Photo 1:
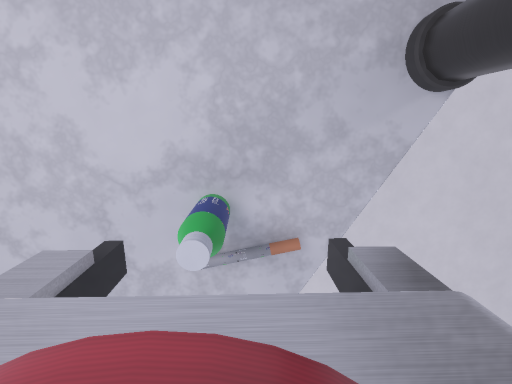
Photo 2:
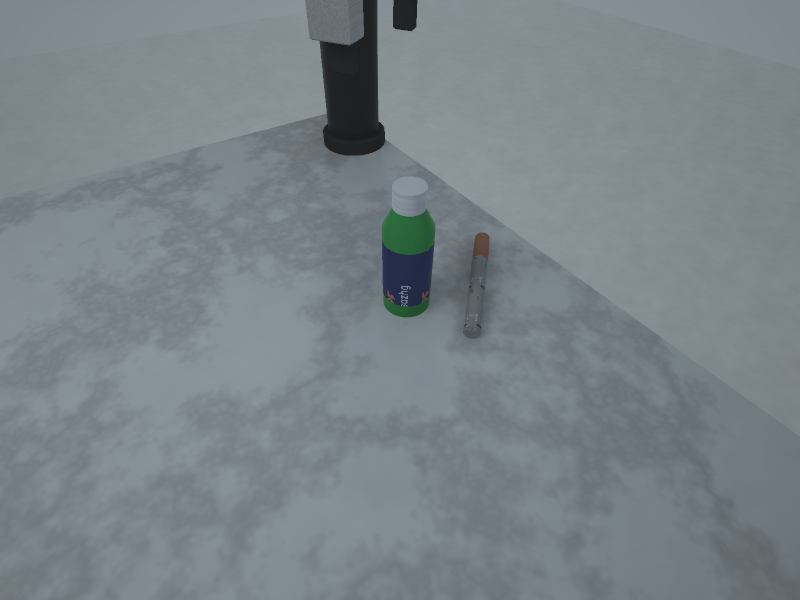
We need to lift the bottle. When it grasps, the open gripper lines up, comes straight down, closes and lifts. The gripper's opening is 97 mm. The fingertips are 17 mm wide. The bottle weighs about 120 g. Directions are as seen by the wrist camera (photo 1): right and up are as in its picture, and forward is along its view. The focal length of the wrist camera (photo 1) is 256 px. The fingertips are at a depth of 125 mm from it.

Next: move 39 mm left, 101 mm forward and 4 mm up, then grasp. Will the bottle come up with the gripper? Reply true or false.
false

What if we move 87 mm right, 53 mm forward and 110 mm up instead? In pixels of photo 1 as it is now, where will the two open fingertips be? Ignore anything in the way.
(291, 77) and (429, 78)

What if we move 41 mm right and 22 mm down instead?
(212, 301) and (410, 297)

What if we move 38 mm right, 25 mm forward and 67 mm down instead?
(213, 361) and (379, 357)

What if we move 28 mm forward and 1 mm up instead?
(150, 241) and (313, 239)

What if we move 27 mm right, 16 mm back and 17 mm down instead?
(172, 305) and (400, 301)

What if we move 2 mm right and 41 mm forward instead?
(162, 238) and (313, 237)

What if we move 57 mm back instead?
(15, 310) and (384, 303)

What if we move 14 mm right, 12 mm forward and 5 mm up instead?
(164, 240) and (346, 238)
